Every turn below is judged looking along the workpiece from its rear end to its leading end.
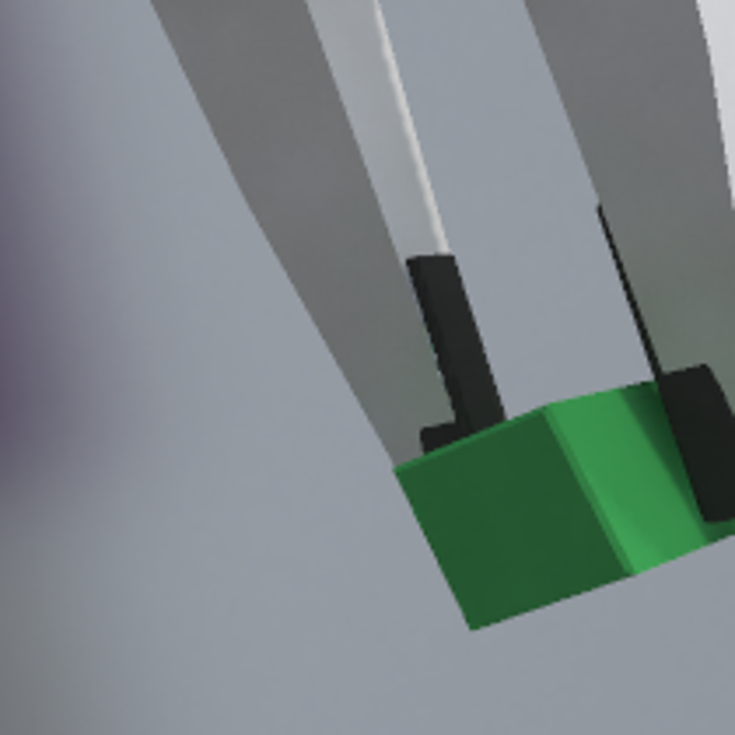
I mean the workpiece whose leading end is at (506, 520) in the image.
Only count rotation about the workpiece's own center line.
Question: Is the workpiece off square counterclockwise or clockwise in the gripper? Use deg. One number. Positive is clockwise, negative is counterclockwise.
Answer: 9
